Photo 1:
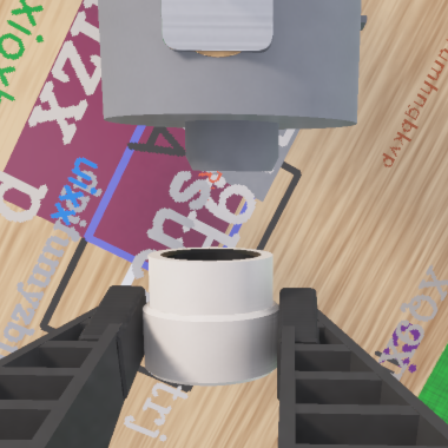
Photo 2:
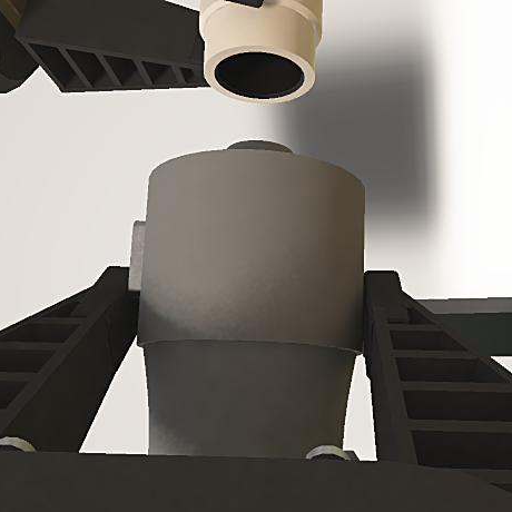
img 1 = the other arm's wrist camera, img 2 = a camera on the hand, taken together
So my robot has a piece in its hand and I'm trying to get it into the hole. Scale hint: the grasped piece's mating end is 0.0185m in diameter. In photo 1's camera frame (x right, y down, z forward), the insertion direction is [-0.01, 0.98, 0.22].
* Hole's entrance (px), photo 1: (211, 254)
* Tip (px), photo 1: (232, 170)
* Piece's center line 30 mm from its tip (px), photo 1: (231, 8)
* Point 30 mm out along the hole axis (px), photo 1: (209, 101)
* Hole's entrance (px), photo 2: (259, 77)
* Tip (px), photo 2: (259, 154)
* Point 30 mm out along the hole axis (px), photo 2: (255, 202)
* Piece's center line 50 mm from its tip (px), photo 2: (250, 370)
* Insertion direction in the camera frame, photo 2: [0.02, -0.99, 0.16]
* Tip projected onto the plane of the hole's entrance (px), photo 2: (261, 86)
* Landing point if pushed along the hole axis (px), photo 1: (233, 254)
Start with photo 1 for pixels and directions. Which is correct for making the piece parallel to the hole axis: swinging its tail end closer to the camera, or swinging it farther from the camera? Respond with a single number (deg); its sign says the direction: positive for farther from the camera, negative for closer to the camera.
1
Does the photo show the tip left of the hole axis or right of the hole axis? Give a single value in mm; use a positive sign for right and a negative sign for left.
4.5
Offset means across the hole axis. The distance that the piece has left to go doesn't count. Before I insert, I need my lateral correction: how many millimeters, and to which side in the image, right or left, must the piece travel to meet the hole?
4.5 mm, left
